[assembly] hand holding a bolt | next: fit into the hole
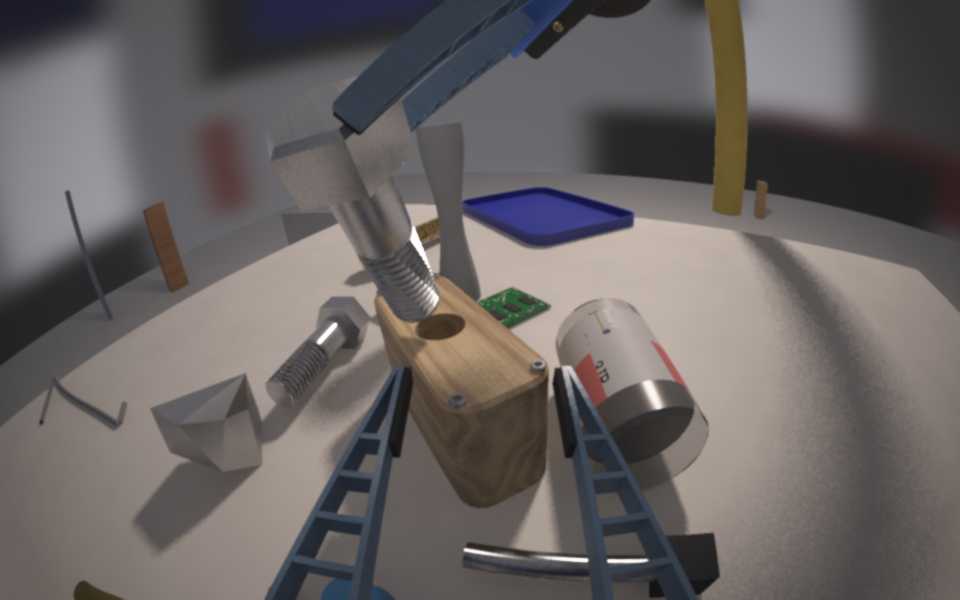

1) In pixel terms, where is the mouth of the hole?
[440, 326]
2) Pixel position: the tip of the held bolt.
[415, 301]
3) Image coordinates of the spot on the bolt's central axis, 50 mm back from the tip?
[369, 208]
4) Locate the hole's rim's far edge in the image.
[437, 314]
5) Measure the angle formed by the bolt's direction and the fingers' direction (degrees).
82.4°
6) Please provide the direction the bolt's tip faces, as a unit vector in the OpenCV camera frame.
[0.13, 0.53, 0.84]
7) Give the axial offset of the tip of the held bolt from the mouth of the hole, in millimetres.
11.2 mm
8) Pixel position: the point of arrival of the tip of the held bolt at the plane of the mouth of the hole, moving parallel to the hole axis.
[420, 326]
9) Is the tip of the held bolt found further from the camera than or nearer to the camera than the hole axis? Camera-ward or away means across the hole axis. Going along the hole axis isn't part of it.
Further
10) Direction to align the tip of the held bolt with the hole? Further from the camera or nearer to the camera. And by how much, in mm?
Nearer, 2.6 mm
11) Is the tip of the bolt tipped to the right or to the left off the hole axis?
Right
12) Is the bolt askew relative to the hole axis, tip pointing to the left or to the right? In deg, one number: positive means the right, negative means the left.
8.7
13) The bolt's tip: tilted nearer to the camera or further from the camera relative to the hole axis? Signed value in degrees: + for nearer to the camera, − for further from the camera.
-28.5
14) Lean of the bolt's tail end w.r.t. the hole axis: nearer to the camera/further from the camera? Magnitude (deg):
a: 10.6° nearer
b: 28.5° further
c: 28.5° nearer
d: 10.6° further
c
